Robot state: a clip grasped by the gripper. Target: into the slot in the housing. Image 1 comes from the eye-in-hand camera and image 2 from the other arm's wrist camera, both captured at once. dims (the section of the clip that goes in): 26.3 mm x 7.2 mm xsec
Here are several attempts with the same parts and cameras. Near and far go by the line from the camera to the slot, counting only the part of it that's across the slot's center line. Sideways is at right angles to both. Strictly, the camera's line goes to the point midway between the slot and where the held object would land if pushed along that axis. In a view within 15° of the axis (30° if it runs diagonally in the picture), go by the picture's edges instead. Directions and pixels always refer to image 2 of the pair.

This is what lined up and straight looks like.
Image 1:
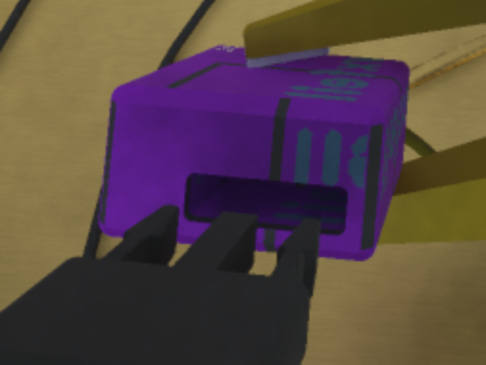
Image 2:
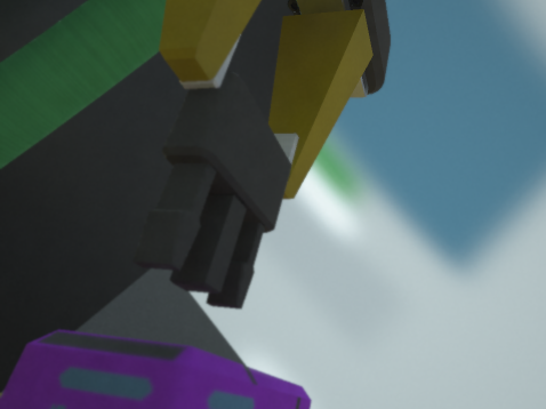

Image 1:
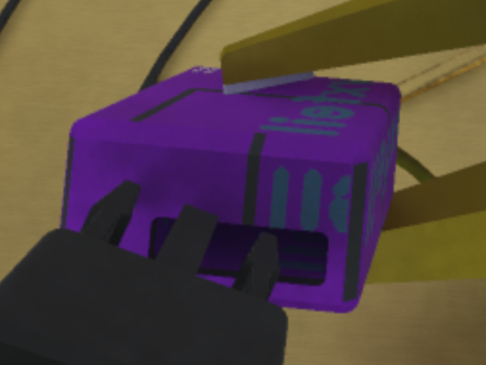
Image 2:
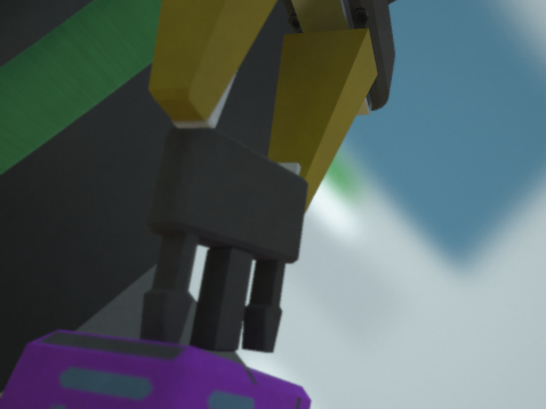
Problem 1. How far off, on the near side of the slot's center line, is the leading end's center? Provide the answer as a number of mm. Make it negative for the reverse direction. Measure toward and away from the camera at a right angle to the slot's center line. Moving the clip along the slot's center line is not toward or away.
-3.1
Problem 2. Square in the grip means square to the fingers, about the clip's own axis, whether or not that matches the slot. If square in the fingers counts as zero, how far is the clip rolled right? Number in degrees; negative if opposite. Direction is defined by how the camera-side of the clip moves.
-20.3

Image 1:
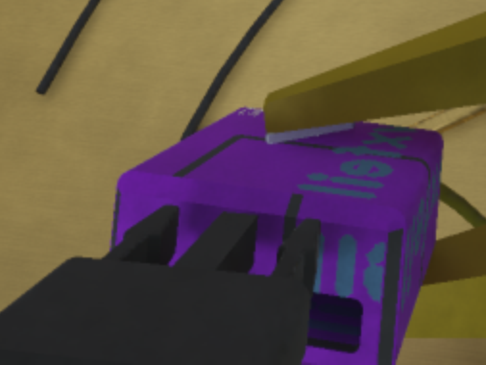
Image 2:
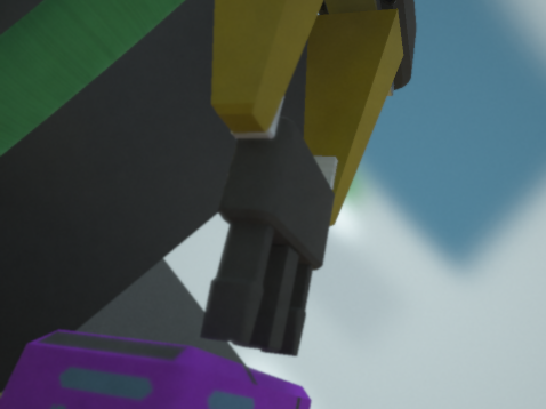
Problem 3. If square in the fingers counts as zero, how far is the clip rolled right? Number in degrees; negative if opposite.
0.0
